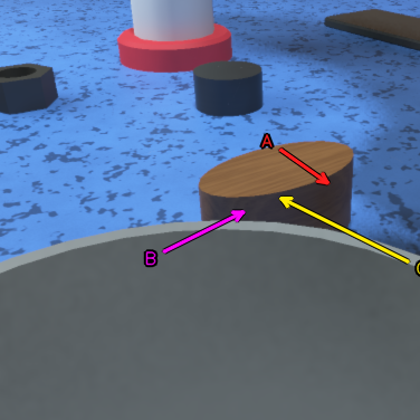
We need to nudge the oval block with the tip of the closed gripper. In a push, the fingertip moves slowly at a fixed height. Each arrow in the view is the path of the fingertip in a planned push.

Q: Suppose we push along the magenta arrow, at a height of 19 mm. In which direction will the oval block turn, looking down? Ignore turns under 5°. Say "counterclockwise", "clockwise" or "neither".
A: neither
